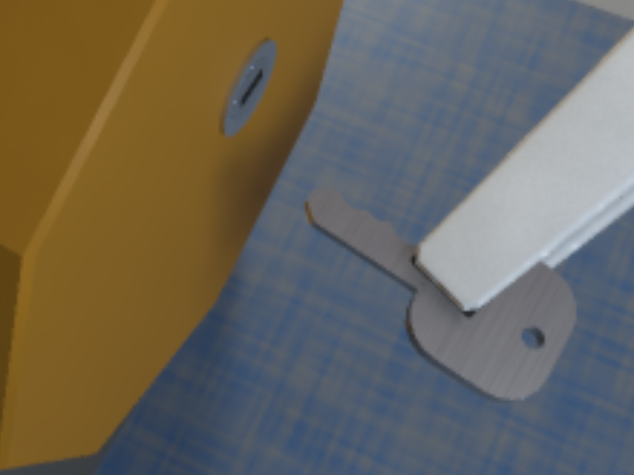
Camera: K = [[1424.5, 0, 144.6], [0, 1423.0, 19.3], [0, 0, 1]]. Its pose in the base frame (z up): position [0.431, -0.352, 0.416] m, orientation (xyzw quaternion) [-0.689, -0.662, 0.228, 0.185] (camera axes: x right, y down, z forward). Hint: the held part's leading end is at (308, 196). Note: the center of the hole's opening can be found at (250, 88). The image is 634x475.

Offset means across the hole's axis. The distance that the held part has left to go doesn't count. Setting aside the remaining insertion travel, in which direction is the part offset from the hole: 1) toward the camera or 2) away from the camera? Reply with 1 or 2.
1
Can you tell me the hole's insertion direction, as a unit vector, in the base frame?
[-0.54, -0.84, 0.00]
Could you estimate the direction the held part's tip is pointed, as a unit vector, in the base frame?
[-0.55, -0.81, 0.21]
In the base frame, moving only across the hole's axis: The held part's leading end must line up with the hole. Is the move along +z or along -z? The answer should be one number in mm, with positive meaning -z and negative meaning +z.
0.6
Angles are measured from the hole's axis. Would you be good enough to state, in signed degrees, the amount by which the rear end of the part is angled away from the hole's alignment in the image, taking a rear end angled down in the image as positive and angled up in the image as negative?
+7°
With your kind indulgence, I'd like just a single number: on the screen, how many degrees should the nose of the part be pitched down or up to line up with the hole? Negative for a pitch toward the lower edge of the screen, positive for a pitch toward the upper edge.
-7°
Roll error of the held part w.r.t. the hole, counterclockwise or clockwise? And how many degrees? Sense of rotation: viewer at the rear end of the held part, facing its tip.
Hard to tell from this view: somewhere between 20 degrees clockwise and 12 degrees counterclockwise. A closer look or another angle would help.
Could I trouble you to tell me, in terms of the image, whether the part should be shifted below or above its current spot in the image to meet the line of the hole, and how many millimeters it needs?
Above, 13.0 mm
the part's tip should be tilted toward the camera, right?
no
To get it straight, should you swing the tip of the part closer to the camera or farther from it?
farther
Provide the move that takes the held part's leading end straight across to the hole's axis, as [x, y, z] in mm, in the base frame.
[-12.4, 8.0, -0.6]
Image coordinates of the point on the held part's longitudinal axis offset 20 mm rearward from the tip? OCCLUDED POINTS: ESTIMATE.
(406, 260)
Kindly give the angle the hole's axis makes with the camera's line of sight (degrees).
75
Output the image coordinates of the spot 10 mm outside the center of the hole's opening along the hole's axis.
(298, 111)
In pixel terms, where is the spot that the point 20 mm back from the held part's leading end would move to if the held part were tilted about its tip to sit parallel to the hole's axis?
(411, 248)
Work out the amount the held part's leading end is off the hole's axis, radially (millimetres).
14.8
